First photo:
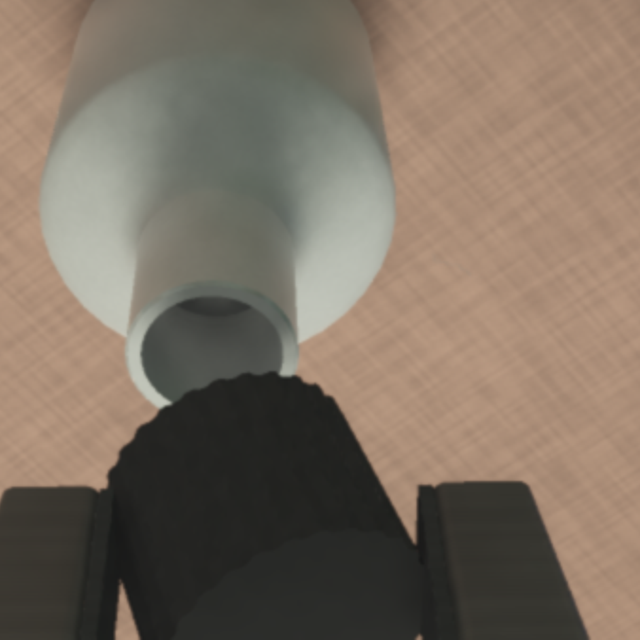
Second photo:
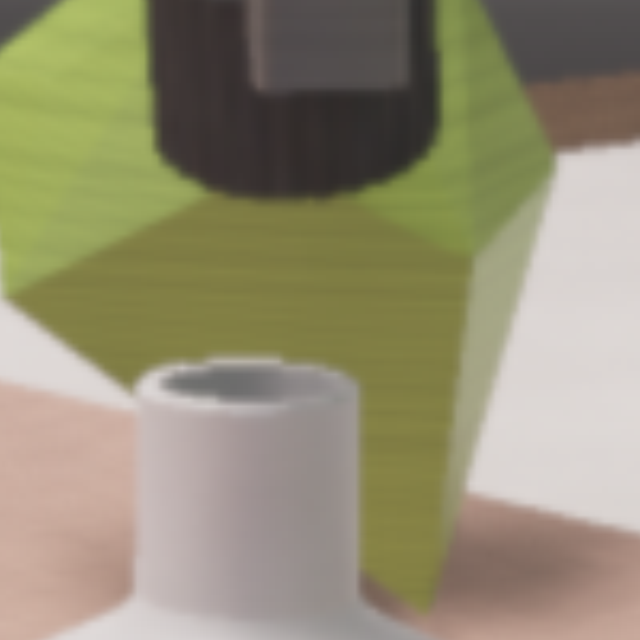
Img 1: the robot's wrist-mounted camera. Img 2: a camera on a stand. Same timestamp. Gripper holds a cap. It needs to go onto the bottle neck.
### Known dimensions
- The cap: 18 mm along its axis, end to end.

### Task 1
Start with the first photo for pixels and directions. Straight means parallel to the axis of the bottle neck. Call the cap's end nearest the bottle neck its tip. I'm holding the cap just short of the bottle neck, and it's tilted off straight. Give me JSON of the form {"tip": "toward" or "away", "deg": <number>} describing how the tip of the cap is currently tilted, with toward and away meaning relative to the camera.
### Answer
{"tip": "toward", "deg": 4.5}
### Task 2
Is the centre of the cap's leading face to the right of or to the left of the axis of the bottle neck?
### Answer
Right
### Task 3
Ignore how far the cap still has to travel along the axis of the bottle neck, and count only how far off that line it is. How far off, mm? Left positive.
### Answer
-1.9 mm
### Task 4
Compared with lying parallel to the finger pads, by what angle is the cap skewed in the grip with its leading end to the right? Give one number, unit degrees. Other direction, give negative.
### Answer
-19.6
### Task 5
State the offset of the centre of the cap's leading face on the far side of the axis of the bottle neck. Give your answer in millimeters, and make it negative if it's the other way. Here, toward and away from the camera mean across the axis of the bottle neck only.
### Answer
-3.8
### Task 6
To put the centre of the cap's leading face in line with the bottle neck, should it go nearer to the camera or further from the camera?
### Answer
Further
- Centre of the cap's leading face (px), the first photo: (227, 474)
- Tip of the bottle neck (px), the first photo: (212, 355)
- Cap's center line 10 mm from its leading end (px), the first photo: (265, 563)
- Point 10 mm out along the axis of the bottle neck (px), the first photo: (209, 421)
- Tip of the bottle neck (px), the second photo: (248, 383)
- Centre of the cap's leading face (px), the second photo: (297, 131)
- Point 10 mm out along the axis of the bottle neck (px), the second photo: (248, 263)
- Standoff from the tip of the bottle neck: 21.2 mm
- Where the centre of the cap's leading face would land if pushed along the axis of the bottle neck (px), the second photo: (296, 387)
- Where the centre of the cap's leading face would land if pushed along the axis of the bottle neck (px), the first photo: (230, 326)
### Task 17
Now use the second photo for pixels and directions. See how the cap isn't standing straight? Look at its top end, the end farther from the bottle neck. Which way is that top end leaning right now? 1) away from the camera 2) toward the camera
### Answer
2
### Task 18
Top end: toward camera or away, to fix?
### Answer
away
